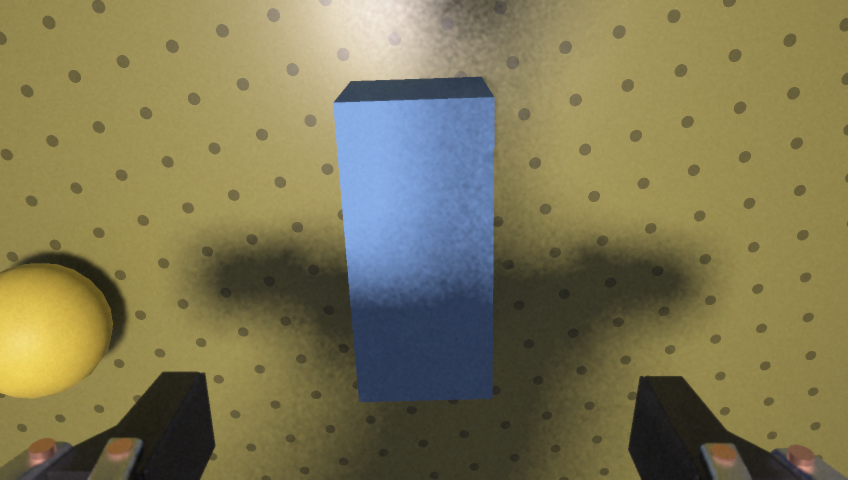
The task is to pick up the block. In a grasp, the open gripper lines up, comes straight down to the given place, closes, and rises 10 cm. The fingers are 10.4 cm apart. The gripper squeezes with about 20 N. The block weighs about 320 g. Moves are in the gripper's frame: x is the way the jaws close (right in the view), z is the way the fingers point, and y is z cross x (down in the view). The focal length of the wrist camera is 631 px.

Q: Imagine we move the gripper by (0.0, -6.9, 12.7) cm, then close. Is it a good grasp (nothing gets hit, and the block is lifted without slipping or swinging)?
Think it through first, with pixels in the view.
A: Open fingertips: (292, 64) and (557, 66)
Their height above the table: 1.2 cm
Way in: clear.
The fingers overlap it by 4.1 cm from their tips.
Width at the pads: 5.4 cm
Once gripped, the pads press on it head-on.
Weight: about 320 g
Center of mass: (420, 238), 6.0 cm horizontally from the middle of where it's gripped
The pads can hold that.
Answer: Yes.
